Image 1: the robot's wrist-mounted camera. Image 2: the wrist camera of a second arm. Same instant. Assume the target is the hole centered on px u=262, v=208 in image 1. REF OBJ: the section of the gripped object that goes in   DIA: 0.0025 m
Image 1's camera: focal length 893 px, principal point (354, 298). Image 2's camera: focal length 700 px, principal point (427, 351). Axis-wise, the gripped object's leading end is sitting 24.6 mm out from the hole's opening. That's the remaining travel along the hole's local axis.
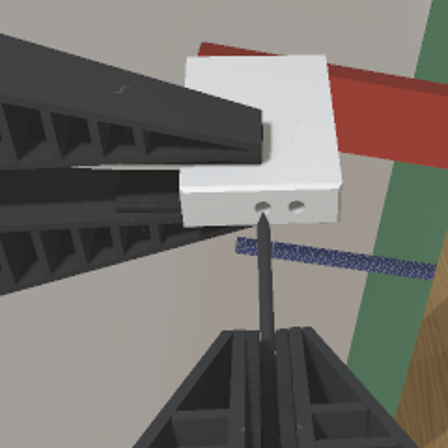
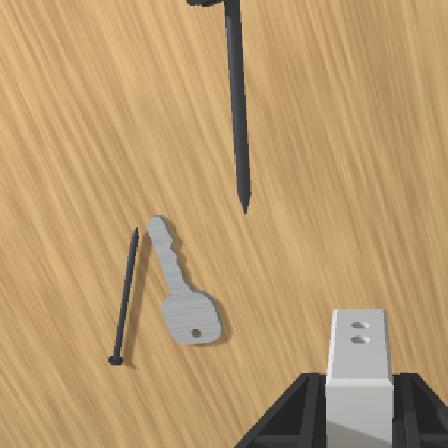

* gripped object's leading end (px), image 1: (262, 212)
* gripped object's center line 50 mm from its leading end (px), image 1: (271, 435)
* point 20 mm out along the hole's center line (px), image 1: (265, 272)
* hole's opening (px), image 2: (360, 339)
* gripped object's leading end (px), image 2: (245, 213)
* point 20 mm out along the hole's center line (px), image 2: (360, 240)
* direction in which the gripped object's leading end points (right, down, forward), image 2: [-0.04, 0.91, 0.41]
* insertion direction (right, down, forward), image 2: [-0.04, 0.91, 0.41]
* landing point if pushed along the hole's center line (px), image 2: (253, 339)
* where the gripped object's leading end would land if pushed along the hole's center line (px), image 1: (259, 132)

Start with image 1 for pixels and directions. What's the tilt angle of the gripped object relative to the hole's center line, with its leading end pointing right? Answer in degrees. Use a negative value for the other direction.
0.0

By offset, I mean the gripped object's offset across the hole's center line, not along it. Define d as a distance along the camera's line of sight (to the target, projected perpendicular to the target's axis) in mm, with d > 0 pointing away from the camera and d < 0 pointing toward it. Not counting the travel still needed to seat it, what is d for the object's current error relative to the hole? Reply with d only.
-20.6

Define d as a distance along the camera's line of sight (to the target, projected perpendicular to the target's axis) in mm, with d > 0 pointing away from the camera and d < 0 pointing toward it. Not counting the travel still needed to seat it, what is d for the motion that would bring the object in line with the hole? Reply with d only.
20.6
